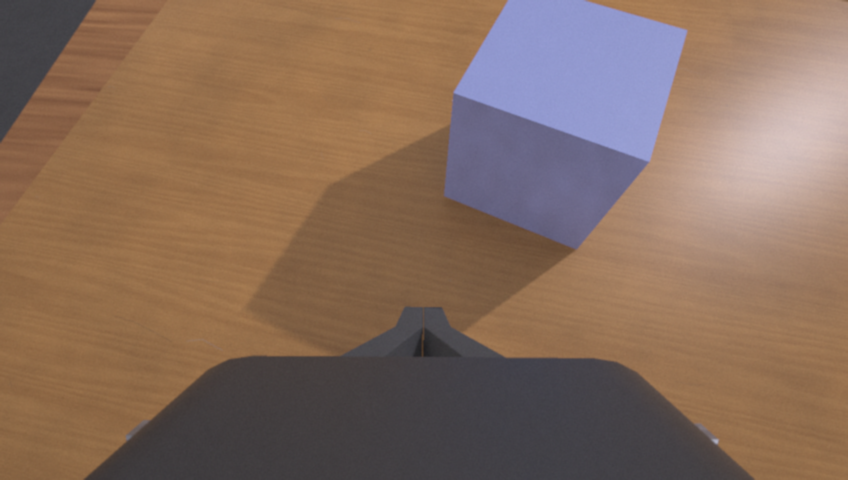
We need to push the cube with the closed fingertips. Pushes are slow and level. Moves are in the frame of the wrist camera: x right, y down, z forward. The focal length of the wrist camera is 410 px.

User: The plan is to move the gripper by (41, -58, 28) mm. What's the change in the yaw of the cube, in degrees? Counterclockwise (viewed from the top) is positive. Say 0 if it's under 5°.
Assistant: 0
